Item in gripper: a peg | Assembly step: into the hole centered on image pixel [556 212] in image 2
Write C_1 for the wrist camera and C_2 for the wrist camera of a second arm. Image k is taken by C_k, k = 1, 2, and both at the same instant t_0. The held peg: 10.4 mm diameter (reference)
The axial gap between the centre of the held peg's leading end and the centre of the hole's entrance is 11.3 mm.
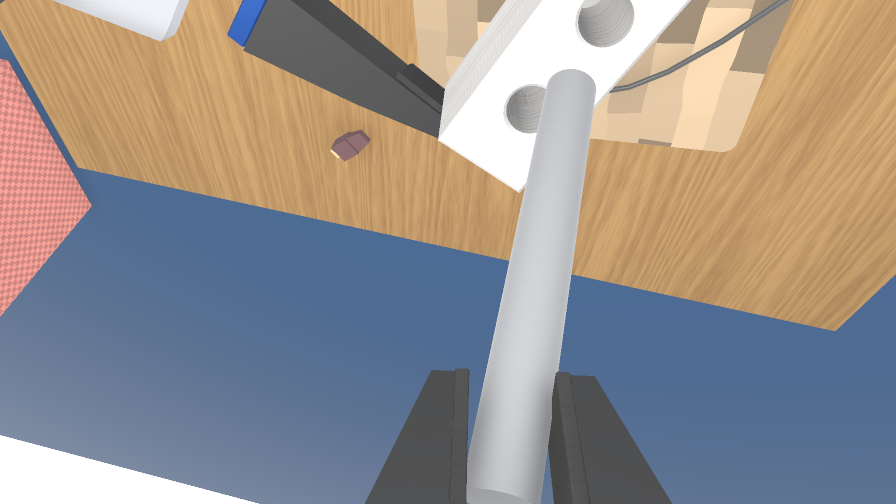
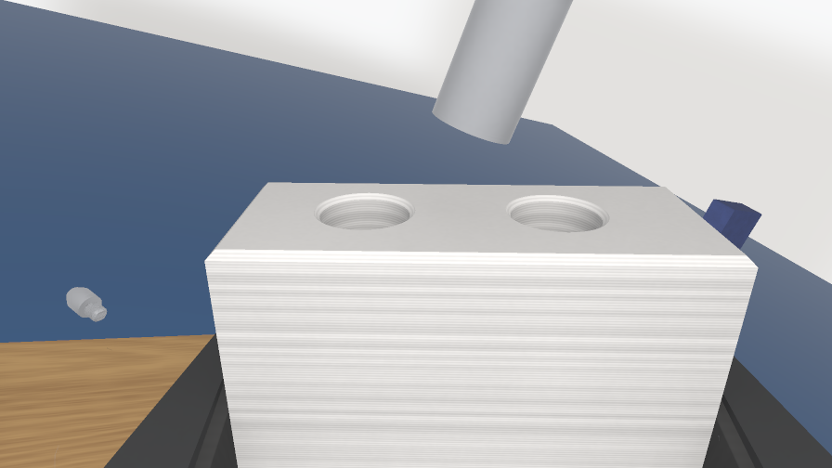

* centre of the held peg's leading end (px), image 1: (571, 89)
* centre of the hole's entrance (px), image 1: (531, 111)
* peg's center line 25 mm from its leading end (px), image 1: (556, 172)
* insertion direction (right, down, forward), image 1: [0.05, -0.58, 0.81]
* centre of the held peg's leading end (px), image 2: (470, 126)
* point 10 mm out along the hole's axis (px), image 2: (564, 138)
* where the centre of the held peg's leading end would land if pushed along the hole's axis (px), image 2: (466, 210)
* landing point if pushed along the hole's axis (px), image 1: (565, 71)

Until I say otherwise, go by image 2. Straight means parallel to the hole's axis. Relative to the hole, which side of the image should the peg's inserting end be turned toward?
Right

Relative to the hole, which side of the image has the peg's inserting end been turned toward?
Left

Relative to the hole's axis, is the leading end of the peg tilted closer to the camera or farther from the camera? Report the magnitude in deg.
4° closer

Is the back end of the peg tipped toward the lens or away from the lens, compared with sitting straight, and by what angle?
Away from the lens, 4°

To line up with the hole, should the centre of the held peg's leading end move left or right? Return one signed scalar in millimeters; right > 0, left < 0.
+11.8

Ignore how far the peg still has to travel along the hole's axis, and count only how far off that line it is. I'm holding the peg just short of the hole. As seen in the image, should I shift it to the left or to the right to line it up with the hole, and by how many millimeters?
To the right, 11.8 mm

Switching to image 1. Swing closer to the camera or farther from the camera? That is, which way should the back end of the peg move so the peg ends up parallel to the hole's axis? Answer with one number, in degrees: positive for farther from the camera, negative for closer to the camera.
-13

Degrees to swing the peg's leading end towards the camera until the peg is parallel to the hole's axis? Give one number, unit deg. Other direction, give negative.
-13
